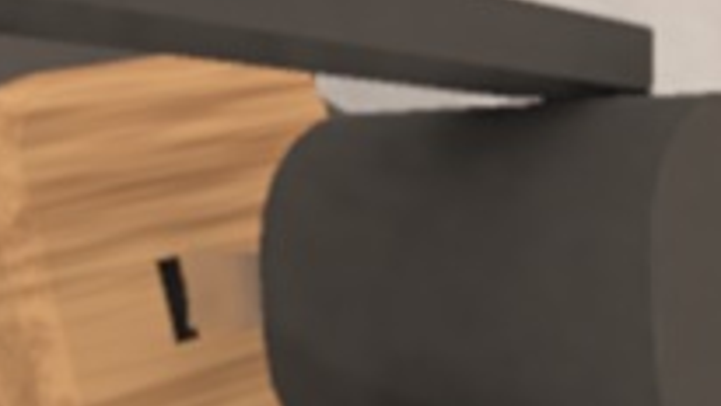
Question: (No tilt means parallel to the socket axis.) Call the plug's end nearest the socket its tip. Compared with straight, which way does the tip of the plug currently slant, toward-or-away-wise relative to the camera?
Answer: Toward the camera
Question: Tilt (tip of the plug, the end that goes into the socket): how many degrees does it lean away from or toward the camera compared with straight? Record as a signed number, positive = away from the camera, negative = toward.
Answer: -5.2°
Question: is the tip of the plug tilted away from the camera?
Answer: no
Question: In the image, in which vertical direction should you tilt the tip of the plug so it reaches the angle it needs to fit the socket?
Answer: Down
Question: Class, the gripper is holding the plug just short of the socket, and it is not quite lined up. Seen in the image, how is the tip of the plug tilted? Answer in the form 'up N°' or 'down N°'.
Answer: up 9.8°
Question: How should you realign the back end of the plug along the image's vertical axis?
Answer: Tilt it up
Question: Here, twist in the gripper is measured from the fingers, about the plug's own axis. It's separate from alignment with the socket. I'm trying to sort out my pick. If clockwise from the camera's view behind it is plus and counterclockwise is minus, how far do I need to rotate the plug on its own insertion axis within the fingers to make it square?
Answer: 5.8°
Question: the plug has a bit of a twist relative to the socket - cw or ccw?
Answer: cw
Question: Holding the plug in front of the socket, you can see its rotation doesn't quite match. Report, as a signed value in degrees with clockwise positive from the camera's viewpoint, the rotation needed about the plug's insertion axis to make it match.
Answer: -5.5 degrees
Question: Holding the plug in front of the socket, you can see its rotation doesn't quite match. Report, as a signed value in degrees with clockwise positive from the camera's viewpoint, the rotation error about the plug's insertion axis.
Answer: +5.5 degrees
